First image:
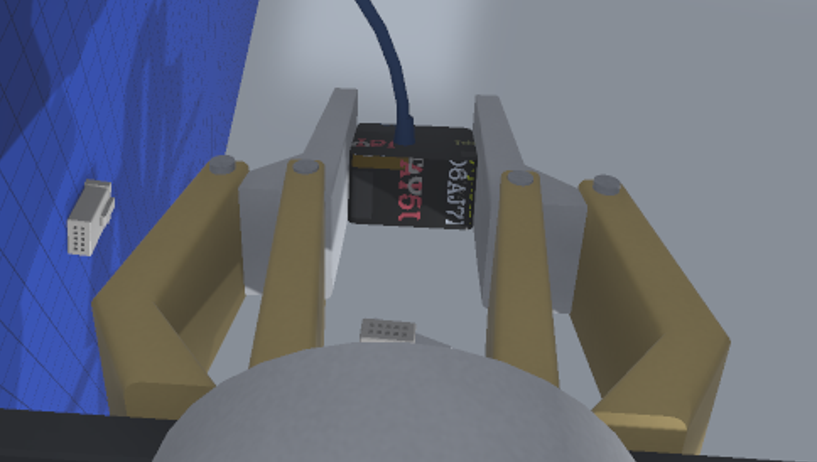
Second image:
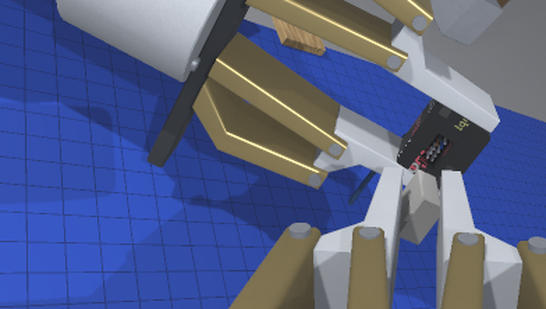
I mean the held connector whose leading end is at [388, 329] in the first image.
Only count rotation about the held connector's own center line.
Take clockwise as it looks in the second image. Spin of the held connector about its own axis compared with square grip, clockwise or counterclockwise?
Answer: clockwise

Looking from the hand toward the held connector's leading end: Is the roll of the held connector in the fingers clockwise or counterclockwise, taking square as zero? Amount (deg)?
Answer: clockwise, 29 degrees
